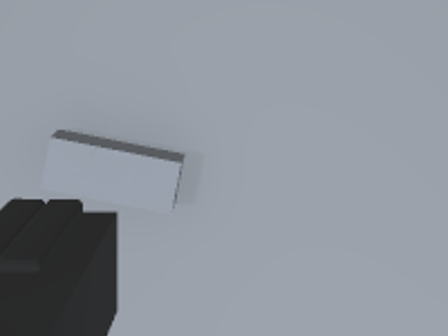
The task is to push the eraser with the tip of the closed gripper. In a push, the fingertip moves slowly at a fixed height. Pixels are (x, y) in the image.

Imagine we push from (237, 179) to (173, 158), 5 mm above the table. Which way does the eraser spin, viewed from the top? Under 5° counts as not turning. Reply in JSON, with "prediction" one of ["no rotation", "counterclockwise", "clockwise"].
{"prediction": "counterclockwise"}

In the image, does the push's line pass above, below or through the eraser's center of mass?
Above it

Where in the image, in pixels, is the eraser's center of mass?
(114, 171)

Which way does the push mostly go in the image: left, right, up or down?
left
